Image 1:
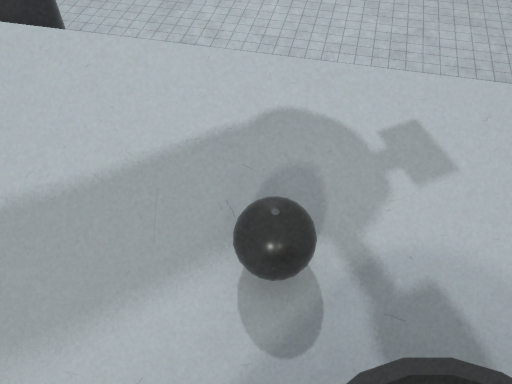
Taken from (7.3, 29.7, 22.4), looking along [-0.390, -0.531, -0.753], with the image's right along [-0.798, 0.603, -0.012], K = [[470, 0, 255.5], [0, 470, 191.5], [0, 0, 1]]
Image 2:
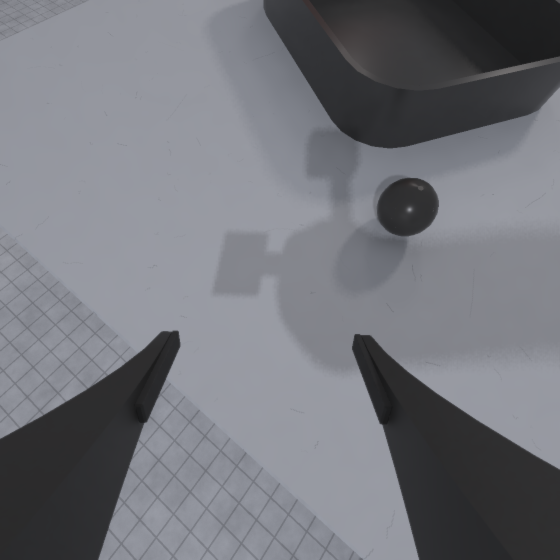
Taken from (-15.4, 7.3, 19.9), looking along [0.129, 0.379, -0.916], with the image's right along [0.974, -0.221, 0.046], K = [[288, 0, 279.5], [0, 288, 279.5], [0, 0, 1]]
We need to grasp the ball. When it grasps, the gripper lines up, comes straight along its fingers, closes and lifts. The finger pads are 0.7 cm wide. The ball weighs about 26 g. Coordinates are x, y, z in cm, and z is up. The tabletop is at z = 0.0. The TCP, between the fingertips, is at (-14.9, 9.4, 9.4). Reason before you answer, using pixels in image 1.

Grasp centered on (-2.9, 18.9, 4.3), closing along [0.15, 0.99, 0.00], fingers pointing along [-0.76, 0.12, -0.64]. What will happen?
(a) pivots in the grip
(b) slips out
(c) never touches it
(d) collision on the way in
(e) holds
Open fingertips: (262, 167) and (329, 254)
Their height above the table: 4.3 cm
Way in: clear.
The fingers overlap it by 0.4 cm from their tips.
They meet a corner or a slope.
That's too steep for friction to hold.
Answer: b
